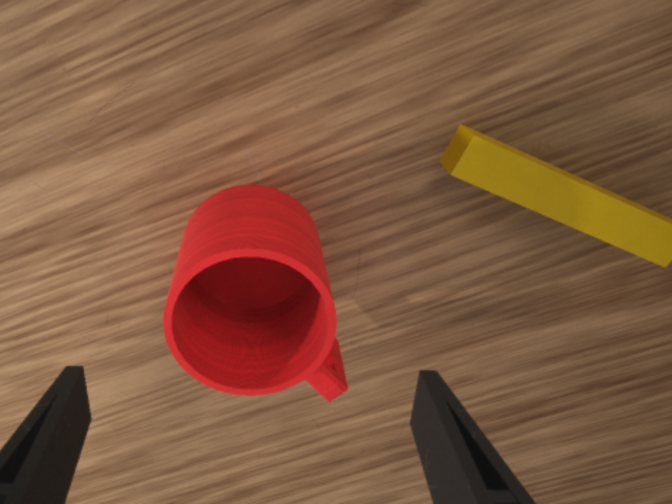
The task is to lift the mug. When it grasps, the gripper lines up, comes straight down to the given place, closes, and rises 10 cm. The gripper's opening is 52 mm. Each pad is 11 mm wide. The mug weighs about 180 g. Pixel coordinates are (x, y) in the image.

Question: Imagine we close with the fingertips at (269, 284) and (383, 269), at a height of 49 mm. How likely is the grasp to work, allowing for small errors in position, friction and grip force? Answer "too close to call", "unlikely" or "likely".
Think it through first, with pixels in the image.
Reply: Way in: clear.
The fingers overlap it by 27 mm from their tips.
Width at the pads: 5 mm
Once gripped, the pads press on it head-on.
Weight: about 180 g
Center of mass: (258, 287), 33 mm horizontally from the middle of where it's gripped
The pads can hold that.
Answer: likely
